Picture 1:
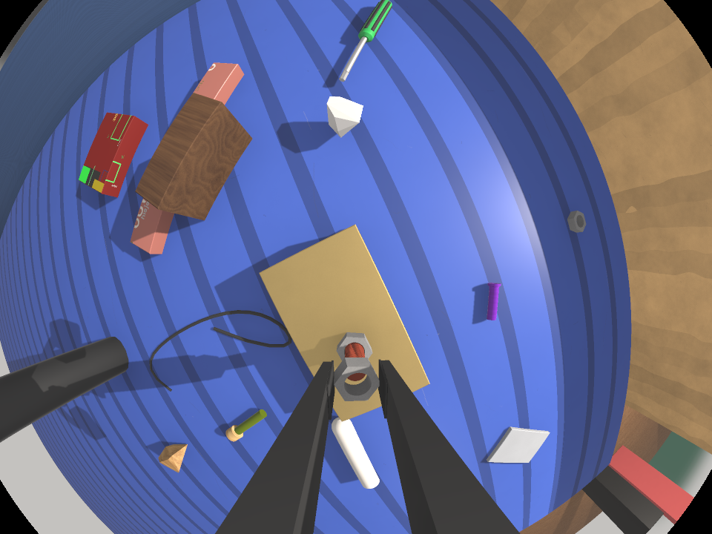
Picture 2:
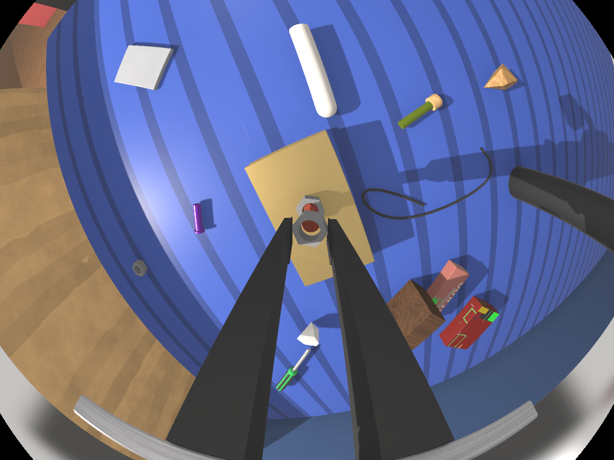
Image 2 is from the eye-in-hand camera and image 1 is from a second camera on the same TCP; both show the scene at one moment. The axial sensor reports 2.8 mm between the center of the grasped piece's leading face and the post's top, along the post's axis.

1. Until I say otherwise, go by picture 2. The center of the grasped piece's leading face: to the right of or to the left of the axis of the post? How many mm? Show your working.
Leading end at [311, 225], post at [310, 224]
Gap along the axis ≈ 2.8 mm
Pushed straight on, it lands at [311, 224]
Its miss has a component of 0.5 px right
Scale that way ≈ 1.56 px/mm
Offset = 0.5 / 1.56 = 0.3 mm
Answer: Right, 0.3 mm
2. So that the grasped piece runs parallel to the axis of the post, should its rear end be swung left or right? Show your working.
Leading end at [311, 225]
10 mm back along its center line: [309, 230]
If it were straight, that would be at [311, 231]
The difference has a component of 2.3 px left
At about 1.71 px/mm, that's 2.3 / 1.71 = 1.3 mm
Its rear end leans asin(1.3 / 10) = 7° that way, so its leading end points right
Answer: Right
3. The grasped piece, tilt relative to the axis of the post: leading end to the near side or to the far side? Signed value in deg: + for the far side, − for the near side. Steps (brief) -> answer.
Leading end at [311, 225]
10 mm back along its center line: [309, 230]
If it were straight, that would be at [311, 231]
The difference has a component of 1.2 px to the near side
At about 1.58 px/mm, that's 1.2 / 1.58 = 0.8 mm
Its rear end leans asin(0.8 / 10) = 5° that way, so its leading end points to the far side
Answer: 5
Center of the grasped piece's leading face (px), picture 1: [354, 374]
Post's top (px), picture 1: [355, 371]
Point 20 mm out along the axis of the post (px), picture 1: [355, 390]
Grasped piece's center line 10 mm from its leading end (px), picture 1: [357, 384]
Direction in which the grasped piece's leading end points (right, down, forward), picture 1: [-0.15, -0.11, 0.98]
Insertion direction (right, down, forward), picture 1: [-0.01, -0.04, 1.00]
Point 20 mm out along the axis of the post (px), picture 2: [311, 236]
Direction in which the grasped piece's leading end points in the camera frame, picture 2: [0.15, -0.31, 0.94]
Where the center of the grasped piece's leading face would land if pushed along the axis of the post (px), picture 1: [354, 371]
